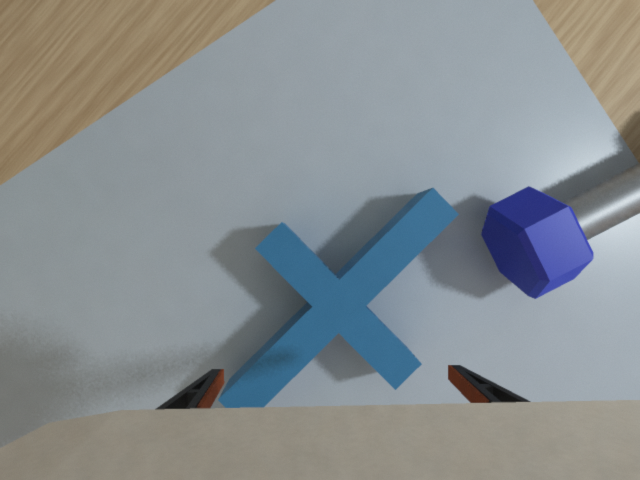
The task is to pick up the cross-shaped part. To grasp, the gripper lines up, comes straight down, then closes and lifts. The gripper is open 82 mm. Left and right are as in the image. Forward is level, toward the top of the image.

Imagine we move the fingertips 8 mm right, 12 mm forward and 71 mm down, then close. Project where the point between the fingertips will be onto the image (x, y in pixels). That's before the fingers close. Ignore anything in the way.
[343, 307]

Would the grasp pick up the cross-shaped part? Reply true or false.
true
